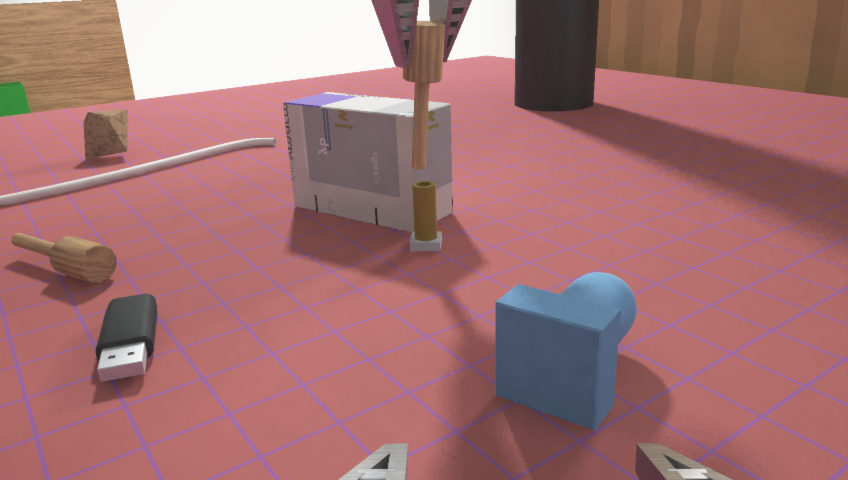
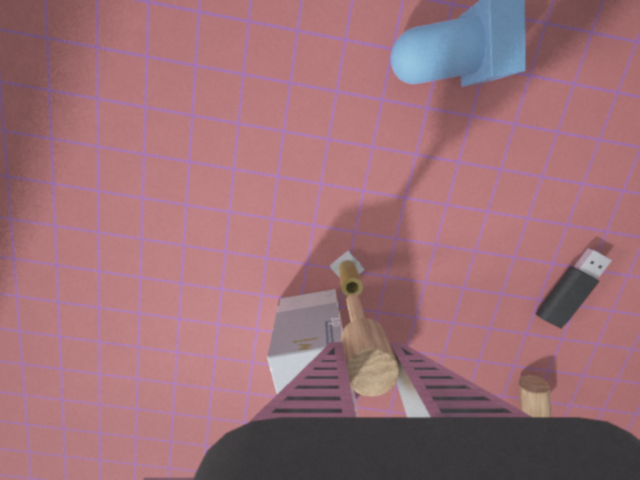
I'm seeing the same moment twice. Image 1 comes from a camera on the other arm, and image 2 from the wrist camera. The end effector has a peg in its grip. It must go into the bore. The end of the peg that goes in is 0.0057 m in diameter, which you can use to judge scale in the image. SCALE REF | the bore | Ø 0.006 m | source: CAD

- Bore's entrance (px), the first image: x=423, y=184
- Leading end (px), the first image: x=418, y=167
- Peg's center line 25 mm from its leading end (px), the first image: x=421, y=107
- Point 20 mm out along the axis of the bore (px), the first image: x=422, y=136
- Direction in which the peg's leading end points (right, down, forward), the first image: [-0.05, 0.90, 0.43]
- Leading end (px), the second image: x=353, y=300
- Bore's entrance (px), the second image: x=352, y=287
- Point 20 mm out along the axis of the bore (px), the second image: x=357, y=308
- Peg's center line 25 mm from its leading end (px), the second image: x=359, y=324
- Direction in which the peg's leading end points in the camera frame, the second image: [0.00, -0.18, 0.98]
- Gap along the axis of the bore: 6 mm
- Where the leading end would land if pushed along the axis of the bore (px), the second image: x=351, y=293
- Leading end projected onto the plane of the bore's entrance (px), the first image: x=419, y=182
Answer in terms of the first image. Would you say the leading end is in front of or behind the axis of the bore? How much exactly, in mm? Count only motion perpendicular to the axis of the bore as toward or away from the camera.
2 mm behind
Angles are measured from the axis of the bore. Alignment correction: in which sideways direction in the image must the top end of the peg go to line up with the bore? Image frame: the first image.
Left
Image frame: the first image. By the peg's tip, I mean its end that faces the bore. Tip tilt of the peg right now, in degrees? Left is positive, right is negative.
+5°
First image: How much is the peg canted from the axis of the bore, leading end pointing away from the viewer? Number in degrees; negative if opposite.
+4
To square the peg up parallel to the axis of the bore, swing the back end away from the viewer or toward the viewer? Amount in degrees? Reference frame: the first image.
4° away
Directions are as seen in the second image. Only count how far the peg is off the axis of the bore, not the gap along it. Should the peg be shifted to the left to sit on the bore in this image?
No
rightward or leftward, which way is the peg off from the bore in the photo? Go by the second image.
leftward
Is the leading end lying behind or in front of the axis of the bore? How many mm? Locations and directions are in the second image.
3 mm behind
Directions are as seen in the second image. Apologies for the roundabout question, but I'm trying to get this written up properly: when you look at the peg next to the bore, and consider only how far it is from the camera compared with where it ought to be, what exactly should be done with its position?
Move it closer to the camera
